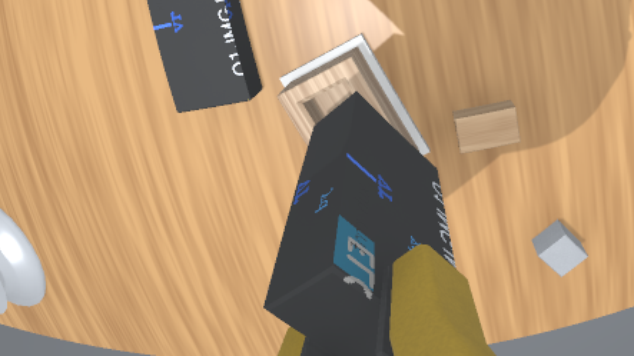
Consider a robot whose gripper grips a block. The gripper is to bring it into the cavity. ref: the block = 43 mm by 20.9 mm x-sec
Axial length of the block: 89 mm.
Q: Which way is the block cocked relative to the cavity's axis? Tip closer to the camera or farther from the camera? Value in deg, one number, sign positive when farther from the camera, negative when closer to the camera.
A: -6

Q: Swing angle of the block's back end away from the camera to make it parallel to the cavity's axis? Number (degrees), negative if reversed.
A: -6

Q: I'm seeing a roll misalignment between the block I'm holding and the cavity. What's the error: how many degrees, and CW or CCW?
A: 12° CCW

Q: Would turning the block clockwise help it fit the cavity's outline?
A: Yes.

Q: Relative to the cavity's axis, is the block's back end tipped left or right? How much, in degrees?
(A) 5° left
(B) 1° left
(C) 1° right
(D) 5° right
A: D

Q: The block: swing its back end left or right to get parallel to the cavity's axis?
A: Left

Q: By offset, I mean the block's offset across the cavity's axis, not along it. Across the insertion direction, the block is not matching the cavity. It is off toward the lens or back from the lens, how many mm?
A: Toward the lens, 17.2 mm.

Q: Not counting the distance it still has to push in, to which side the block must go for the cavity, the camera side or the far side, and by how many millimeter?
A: To the far side, 17.2 mm.

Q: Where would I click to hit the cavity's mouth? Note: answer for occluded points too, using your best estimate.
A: (347, 135)

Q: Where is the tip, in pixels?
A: (376, 147)

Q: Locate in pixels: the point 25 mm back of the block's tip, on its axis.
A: (375, 185)

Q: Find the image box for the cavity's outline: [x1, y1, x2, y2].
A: [301, 82, 393, 183]

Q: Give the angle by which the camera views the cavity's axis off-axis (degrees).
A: 22

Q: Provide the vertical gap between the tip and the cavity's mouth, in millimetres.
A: 45.9

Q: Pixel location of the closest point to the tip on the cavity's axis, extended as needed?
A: (331, 177)

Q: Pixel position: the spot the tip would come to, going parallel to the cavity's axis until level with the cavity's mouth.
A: (384, 109)

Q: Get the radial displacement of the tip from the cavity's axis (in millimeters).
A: 21.3
